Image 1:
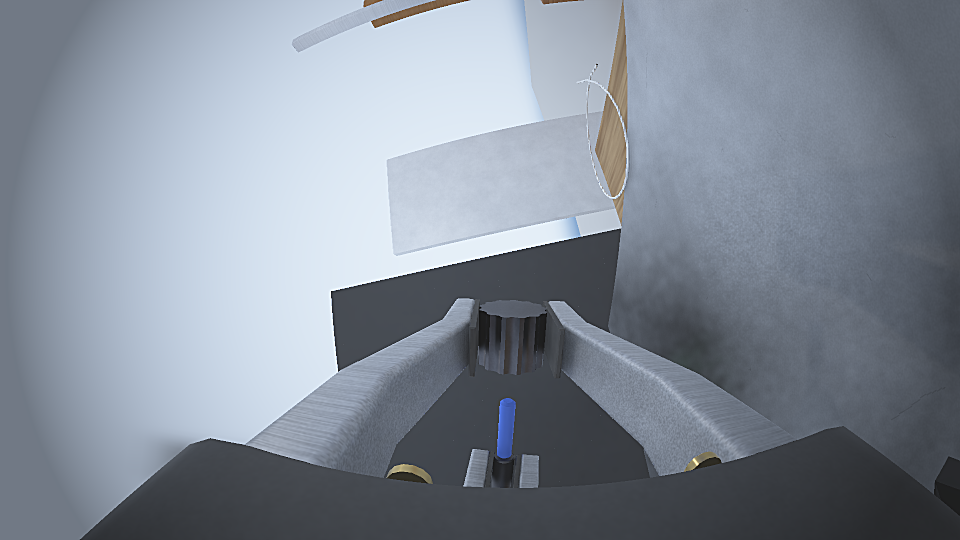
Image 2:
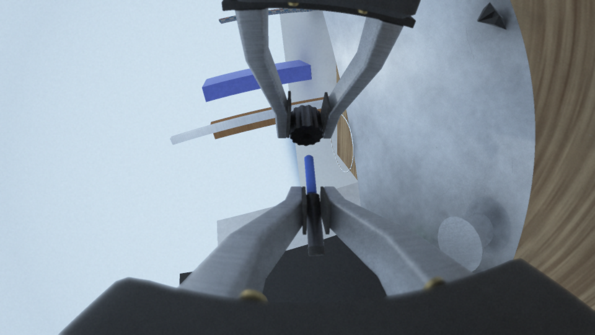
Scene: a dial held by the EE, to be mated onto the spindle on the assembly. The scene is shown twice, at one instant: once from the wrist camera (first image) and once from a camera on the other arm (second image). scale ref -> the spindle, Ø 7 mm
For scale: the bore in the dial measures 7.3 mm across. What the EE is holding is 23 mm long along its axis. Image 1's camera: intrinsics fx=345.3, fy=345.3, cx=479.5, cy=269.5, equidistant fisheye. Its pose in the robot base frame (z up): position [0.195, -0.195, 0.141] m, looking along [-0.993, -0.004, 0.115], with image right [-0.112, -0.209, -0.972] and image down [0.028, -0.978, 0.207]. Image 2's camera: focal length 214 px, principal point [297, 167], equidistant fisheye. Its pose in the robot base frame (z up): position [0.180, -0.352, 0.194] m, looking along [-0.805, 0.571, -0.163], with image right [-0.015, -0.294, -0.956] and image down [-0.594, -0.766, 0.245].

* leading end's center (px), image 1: [510, 360]
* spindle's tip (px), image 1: [508, 400]
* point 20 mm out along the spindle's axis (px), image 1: [510, 359]
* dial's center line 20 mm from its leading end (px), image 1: [512, 315]
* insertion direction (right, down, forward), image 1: [-0.03, 0.99, 0.15]
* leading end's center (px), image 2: [306, 136]
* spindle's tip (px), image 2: [308, 156]
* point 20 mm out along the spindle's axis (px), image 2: [306, 135]
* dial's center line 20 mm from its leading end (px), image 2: [305, 118]
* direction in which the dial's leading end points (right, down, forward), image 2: [0.05, 0.87, -0.49]
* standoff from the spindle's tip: 20 mm
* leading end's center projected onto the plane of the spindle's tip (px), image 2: [308, 156]
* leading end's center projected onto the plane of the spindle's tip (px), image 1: [508, 400]
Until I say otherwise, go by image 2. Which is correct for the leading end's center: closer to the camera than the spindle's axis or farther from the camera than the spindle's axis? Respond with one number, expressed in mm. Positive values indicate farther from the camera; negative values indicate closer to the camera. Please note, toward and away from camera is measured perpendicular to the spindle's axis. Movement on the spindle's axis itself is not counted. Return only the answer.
0
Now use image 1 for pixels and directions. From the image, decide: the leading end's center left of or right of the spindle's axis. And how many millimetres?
0 mm
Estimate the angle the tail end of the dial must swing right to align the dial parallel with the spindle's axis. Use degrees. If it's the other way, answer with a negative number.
0
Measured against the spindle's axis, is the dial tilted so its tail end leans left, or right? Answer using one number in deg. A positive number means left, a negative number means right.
0
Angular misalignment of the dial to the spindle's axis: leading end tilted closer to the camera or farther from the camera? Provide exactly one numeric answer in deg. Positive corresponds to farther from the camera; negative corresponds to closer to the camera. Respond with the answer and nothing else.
0
